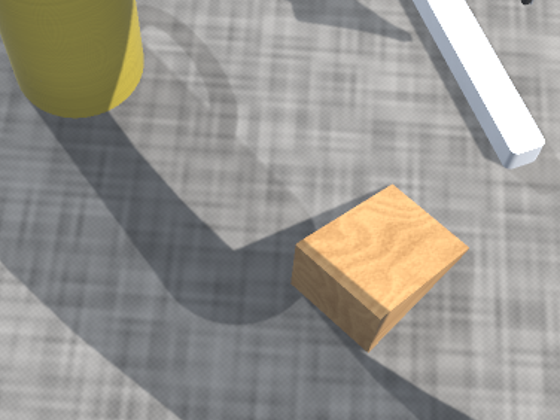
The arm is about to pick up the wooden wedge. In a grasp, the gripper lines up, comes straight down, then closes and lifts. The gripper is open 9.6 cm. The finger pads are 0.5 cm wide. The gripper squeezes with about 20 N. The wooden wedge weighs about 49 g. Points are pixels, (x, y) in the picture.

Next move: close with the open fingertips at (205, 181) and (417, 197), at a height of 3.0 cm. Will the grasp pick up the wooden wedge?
No
